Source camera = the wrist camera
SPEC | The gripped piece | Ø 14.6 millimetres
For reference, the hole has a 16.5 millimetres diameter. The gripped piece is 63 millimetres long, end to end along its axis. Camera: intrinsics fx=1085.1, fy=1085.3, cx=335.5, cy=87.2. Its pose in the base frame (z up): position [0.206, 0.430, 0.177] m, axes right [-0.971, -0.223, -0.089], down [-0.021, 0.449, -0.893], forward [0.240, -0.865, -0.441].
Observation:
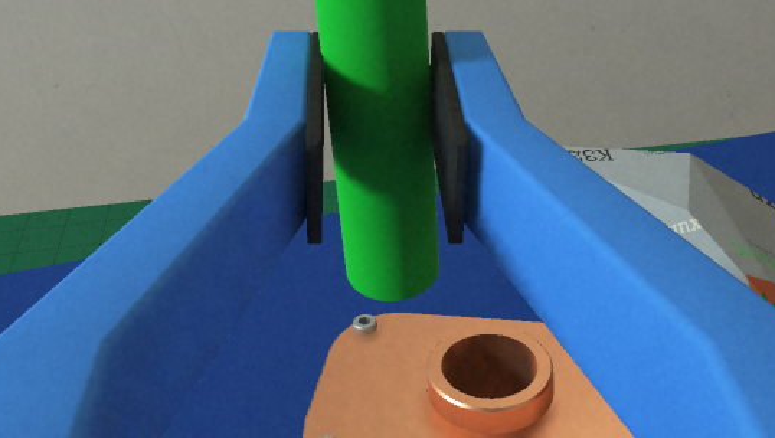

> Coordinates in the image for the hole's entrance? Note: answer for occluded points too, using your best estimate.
[489, 365]
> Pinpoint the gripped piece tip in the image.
[393, 276]
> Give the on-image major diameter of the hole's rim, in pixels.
97
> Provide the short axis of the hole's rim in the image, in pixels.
64
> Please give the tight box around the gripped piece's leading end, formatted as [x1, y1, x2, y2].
[360, 253, 427, 301]
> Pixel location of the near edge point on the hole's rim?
[492, 398]
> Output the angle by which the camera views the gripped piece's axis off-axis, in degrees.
46
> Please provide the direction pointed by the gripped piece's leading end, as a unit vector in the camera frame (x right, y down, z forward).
[0.09, 0.82, 0.56]
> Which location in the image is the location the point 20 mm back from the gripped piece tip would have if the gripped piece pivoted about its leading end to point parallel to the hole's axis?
[384, 167]
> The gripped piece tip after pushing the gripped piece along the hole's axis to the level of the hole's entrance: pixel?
[402, 392]
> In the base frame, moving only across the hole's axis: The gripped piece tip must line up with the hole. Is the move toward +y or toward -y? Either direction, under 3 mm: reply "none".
-y
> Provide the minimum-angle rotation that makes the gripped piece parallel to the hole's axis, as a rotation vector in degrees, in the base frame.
[8, 2, 0]
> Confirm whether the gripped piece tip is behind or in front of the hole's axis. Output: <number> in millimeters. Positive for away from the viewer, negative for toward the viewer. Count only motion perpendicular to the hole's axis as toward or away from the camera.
-6.0
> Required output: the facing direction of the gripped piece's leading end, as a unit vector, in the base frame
[0.03, -0.14, -0.99]
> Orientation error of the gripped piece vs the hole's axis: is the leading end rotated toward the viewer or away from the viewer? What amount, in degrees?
8° away
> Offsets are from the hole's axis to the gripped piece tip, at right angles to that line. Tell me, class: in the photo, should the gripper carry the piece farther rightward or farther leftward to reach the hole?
It should carry it farther rightward.
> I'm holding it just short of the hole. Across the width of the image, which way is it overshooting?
To the left.
